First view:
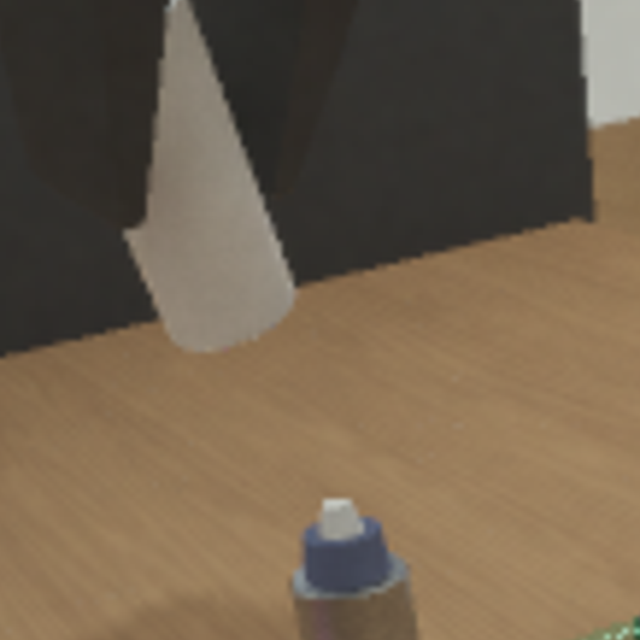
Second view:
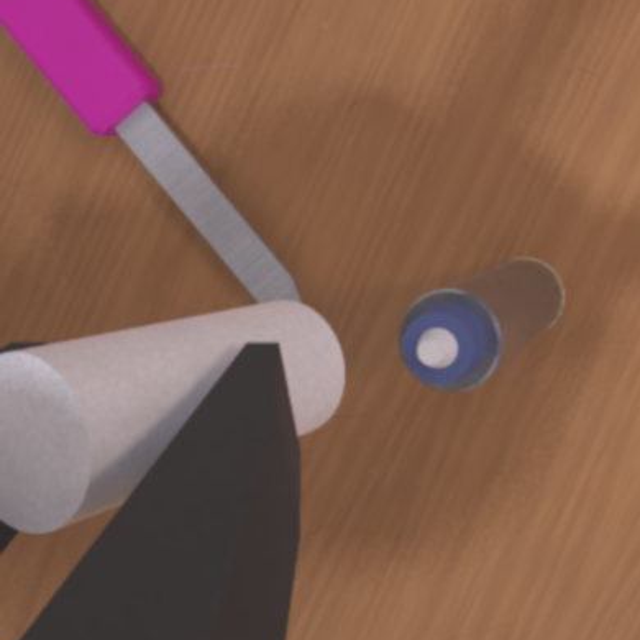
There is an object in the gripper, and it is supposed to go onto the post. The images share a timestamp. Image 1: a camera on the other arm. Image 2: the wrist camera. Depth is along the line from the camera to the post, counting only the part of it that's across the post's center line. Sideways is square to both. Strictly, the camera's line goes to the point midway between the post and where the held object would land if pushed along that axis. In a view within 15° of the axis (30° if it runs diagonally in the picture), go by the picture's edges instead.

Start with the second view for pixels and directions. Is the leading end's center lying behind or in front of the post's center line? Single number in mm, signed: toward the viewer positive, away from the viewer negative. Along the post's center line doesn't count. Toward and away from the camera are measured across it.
-8.3
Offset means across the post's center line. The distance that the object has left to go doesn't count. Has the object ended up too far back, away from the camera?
Yes
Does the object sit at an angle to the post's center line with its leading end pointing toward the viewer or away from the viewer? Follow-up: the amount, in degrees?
Toward, 15°
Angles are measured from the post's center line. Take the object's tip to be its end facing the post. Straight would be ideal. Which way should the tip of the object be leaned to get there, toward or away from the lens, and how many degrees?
Away from the lens, 15°
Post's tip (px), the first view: (335, 502)
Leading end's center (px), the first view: (233, 314)
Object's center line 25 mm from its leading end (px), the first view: (164, 145)
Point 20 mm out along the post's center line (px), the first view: (313, 378)
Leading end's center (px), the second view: (290, 366)
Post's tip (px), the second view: (429, 352)
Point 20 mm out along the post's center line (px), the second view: (391, 375)
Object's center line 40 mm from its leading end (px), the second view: (41, 438)
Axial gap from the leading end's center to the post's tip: 32.3 mm
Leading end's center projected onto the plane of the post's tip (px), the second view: (370, 332)
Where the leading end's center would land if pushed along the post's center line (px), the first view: (275, 523)
